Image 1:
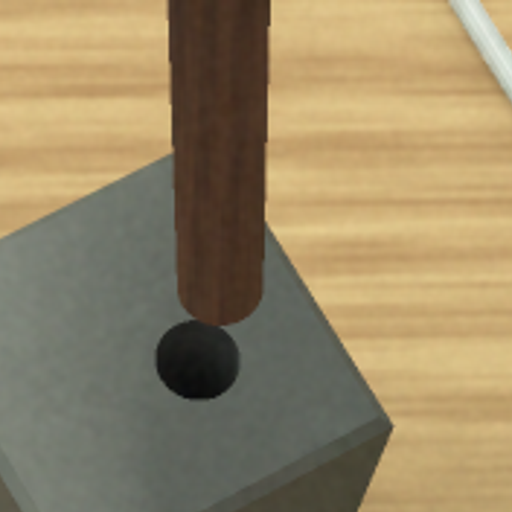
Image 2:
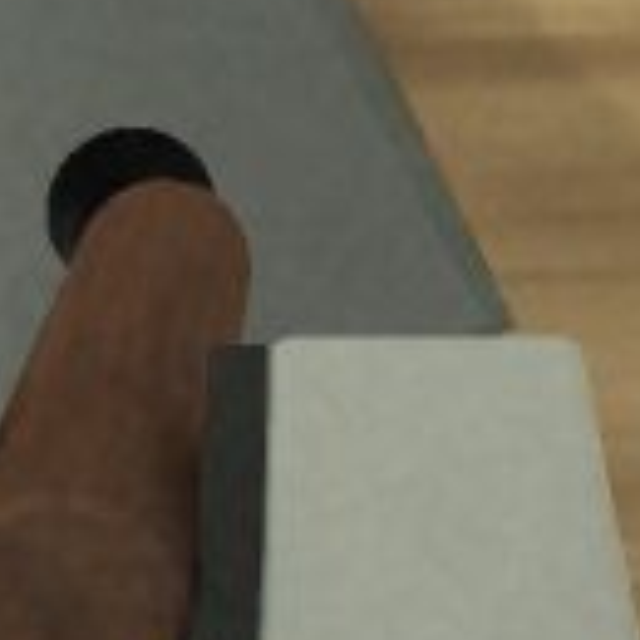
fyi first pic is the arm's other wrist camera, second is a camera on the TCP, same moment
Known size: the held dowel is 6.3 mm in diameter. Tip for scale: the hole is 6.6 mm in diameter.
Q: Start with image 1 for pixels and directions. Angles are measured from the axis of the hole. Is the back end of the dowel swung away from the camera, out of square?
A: Yes
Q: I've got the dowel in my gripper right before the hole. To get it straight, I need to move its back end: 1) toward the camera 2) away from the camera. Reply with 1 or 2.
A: 1
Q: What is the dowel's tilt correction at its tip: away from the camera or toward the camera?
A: The tip needs 5° away from the camera.
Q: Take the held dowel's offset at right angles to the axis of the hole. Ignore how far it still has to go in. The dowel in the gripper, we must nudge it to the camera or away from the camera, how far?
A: To the camera, 1 mm.
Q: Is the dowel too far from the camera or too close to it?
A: Too far from the camera, by 1 mm.
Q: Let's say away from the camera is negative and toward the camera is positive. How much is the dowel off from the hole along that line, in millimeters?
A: -1 mm
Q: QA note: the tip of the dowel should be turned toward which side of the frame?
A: Left
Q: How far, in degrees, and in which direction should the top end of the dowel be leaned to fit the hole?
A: 7° to the right
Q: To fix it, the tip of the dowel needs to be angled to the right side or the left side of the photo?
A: It needs to be angled to the left side.
